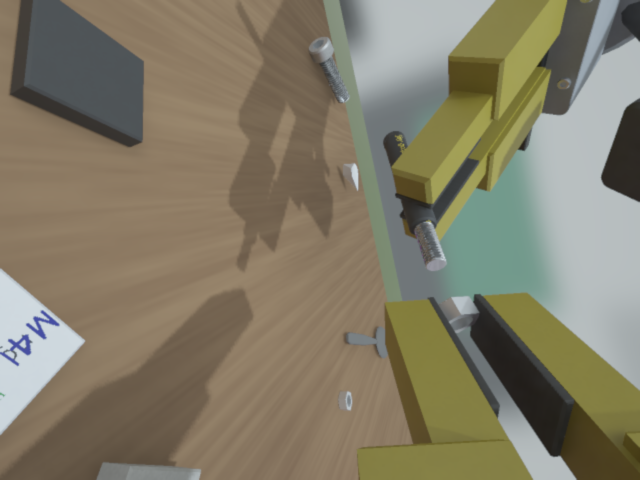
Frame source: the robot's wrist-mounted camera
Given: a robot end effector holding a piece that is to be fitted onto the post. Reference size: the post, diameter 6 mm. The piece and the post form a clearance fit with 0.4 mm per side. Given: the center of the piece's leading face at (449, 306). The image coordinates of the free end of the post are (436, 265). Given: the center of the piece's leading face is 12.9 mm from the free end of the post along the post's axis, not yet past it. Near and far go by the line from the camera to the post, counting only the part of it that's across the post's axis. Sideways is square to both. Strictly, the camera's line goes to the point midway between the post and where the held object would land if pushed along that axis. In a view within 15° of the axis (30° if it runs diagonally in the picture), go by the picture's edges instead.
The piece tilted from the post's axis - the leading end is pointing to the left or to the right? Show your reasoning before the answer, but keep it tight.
Leading end at (449, 306)
10 mm back along its center line: (469, 342)
If it were straight, that would be at (462, 343)
The difference has a component of 7.7 px to the right
At about 4.43 px/mm, that's 7.7 / 4.43 = 1.7 mm
Its rear end leans asin(1.7 / 10) = 10° that way, so its leading end points to the left
Answer: Left
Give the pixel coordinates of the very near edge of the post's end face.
(434, 259)
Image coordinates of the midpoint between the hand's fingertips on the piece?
(451, 316)
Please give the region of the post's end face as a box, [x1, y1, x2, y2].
[425, 258, 446, 271]
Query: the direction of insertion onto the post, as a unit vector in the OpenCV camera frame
[-0.04, -0.75, 0.66]
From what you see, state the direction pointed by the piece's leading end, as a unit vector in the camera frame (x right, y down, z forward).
[-0.22, -0.72, 0.65]
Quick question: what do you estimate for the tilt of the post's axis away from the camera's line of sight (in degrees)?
56
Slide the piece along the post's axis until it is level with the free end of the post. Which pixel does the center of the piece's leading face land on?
(436, 266)
